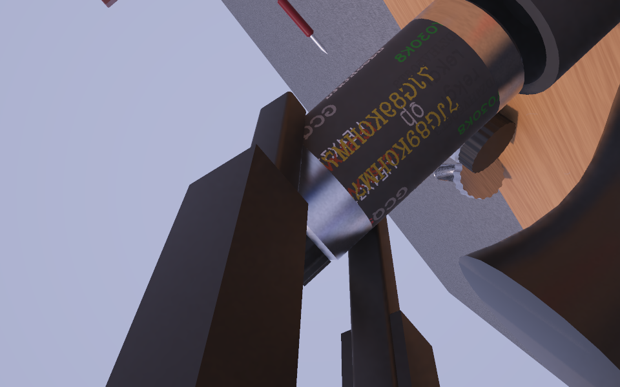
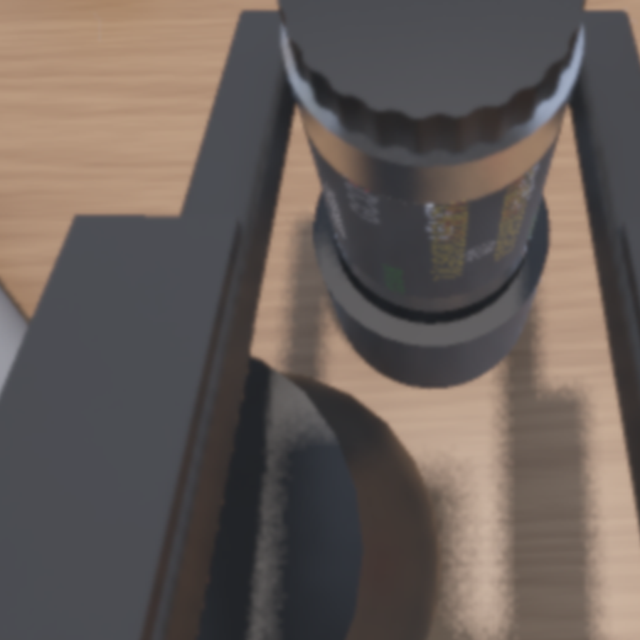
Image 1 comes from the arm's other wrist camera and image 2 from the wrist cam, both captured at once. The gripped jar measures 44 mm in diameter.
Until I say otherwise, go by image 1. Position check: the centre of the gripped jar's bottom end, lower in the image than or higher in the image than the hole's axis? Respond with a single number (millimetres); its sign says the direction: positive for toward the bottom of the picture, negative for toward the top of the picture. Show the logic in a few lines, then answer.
Leading end at (476, 46), hole at (491, 34)
Gap along the axis ≈ 6.9 mm
Pushed straight in, it lands at (490, 33)
Its miss has a component of 1.3 px toward the top of the picture
Scale that way ≈ 2.82 px/mm
Offset = 1.3 / 2.82 = 0.5 mm
=> -0.5
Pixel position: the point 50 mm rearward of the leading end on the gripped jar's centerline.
(373, 140)
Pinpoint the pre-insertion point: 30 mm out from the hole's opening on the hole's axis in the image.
(430, 90)
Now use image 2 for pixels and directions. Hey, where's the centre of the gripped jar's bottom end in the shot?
(432, 215)
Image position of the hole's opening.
(431, 226)
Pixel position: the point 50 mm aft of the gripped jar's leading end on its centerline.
(432, 126)
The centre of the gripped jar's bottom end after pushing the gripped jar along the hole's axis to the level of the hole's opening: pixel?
(432, 225)
